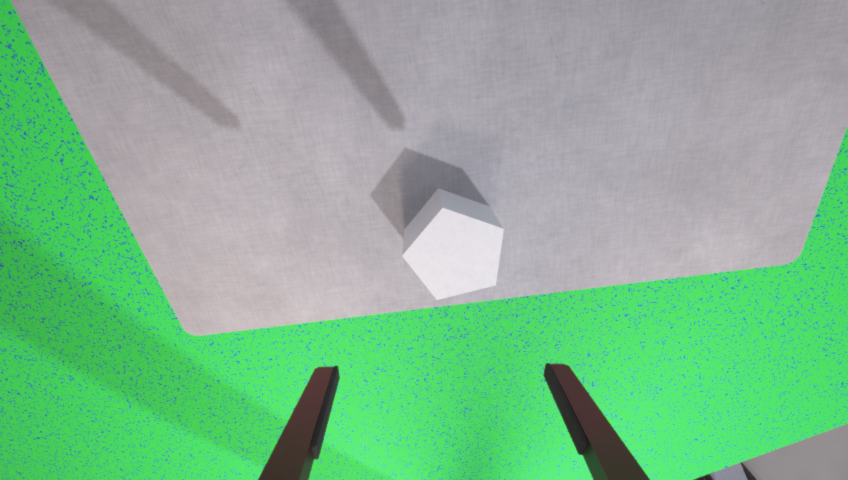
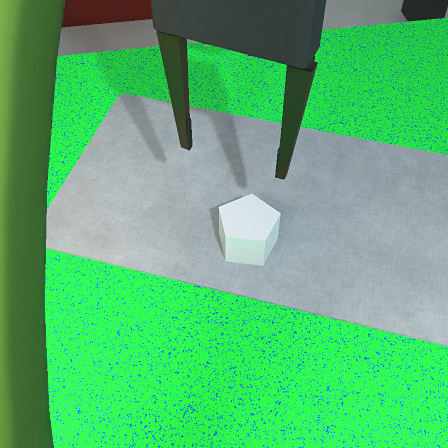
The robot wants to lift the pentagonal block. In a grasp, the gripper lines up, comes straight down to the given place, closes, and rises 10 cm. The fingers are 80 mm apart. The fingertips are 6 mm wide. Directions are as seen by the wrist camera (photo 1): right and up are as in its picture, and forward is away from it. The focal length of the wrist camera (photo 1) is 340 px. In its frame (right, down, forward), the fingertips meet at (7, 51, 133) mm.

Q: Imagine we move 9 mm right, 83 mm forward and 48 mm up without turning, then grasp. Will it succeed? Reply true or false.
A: true

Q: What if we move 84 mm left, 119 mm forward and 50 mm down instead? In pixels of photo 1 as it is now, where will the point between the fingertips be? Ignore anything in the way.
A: (319, 376)

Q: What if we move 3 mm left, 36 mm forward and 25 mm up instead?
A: (432, 290)

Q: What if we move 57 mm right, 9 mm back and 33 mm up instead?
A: (600, 288)

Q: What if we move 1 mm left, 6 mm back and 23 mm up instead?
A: (439, 315)
